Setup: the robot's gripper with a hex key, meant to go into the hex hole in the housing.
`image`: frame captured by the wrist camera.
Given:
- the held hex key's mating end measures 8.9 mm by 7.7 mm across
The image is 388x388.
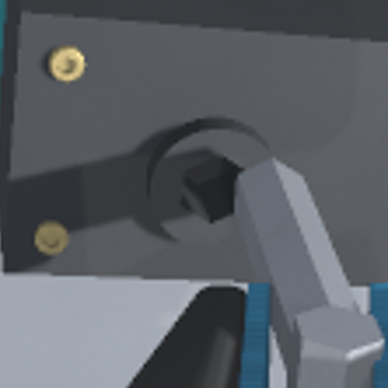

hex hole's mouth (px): [215, 189]
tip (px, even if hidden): [267, 190]
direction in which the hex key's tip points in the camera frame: [-0.19, -0.50, 0.85]
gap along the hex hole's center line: 6.6 mm
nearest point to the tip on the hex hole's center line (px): [224, 215]
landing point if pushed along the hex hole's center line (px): [257, 166]
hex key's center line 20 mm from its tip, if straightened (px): [302, 276]
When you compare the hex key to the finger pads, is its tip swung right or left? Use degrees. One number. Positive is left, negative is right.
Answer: 11
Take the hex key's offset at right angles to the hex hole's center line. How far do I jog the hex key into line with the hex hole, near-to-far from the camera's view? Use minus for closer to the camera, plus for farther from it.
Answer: +1.0 mm
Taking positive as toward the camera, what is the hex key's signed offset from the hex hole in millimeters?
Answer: +1.0 mm
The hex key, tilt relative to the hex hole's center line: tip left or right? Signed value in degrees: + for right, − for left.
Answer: 1
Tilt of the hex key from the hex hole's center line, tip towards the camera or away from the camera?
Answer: away
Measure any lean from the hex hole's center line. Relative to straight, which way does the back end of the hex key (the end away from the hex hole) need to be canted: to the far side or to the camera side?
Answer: Far side
